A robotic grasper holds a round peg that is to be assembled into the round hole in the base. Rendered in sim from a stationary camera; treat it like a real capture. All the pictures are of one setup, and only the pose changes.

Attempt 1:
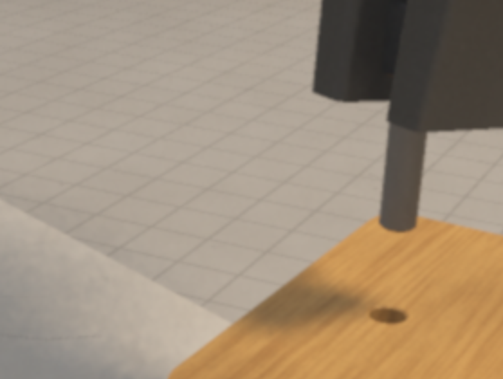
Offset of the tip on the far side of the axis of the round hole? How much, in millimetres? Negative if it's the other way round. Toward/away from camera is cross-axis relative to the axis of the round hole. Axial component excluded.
0
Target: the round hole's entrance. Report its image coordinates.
(387, 314)

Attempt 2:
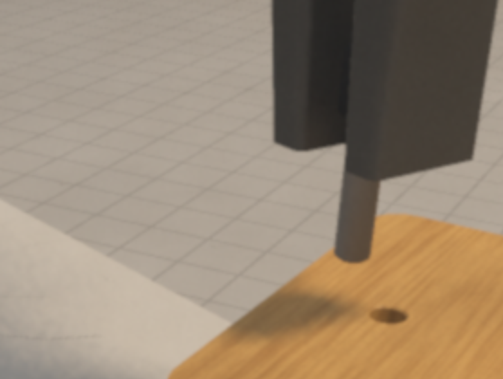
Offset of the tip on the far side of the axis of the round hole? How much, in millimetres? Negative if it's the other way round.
1
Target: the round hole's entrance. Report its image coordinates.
(387, 314)

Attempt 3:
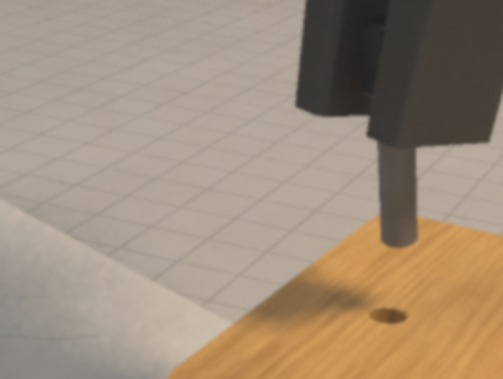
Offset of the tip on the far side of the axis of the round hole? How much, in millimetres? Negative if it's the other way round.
1
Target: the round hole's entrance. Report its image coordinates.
(387, 314)

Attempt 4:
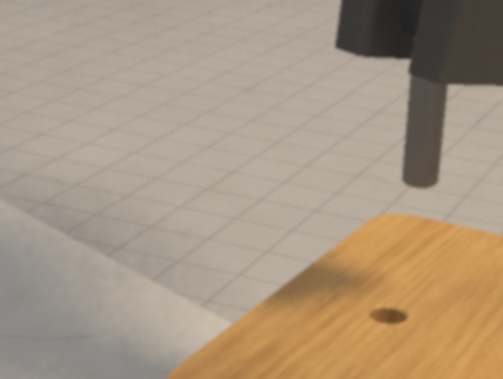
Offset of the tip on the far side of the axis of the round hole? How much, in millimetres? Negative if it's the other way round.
9
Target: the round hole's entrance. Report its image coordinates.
(387, 314)

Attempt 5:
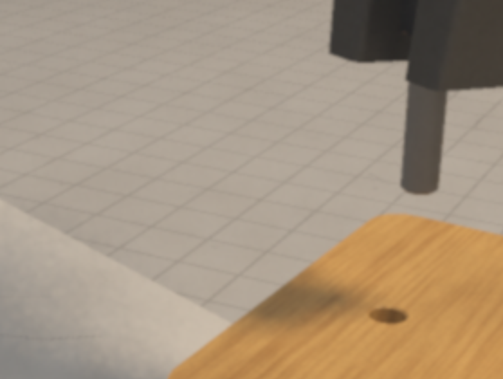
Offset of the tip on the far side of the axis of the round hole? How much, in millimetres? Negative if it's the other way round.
1
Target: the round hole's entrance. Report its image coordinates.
(387, 314)

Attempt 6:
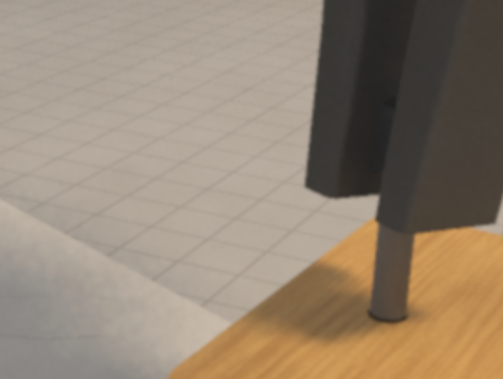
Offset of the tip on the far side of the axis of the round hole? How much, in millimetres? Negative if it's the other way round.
0
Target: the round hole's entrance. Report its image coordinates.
(387, 314)

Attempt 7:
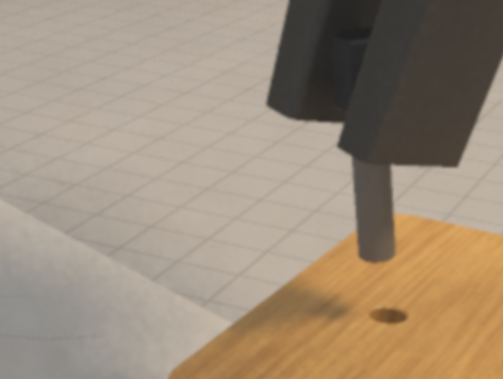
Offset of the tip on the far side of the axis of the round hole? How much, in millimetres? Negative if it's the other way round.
-2
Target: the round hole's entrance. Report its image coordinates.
(387, 314)

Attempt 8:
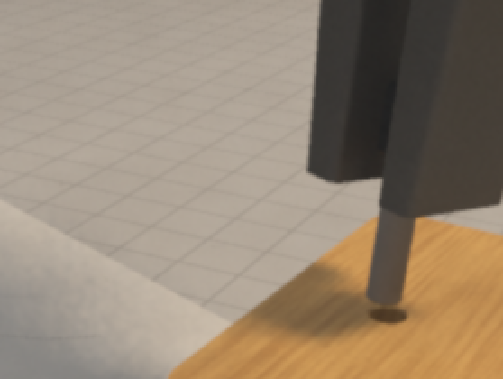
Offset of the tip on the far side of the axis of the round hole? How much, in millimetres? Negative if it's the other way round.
-1
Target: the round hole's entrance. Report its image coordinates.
(387, 314)
